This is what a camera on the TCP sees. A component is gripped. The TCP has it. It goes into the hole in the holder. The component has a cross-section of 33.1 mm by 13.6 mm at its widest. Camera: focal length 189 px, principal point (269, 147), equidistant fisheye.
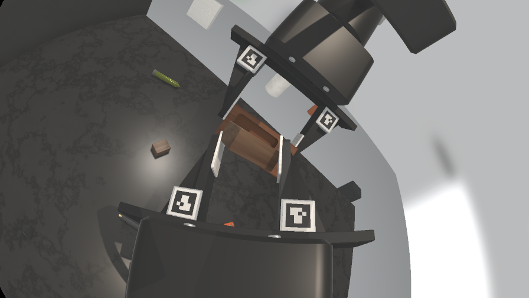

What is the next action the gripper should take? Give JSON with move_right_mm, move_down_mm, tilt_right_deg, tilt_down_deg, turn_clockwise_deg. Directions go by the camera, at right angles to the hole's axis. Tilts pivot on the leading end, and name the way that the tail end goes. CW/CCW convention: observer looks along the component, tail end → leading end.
{"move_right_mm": 7.9, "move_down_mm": -1.8, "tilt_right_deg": -15, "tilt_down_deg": -9, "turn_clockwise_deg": 2}

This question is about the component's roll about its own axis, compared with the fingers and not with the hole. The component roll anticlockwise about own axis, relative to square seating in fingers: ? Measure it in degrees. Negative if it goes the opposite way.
-32.8
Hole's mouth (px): (253, 136)
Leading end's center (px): (243, 141)
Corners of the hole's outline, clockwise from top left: (239, 112), (279, 140), (266, 159), (225, 132)
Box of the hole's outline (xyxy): [225, 112, 279, 159]
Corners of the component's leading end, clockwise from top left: (229, 120), (266, 143), (256, 159), (218, 138)
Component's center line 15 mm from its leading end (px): (252, 148)
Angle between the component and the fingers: 45.2 degrees
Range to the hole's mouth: 13.7 cm
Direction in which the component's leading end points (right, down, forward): [-0.48, -0.31, 0.82]

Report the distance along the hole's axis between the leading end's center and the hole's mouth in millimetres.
Hard to tell from nearly end-on: about 0 to 15 mm. A look from the side would settle it.
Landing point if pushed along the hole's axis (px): (242, 139)
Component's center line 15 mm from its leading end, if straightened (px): (246, 144)
